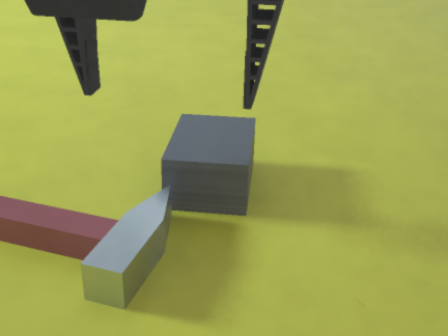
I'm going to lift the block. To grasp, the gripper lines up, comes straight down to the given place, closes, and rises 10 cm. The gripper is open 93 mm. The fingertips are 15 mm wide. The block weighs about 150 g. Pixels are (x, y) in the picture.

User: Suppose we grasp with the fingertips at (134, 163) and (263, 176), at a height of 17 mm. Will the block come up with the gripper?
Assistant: Yes
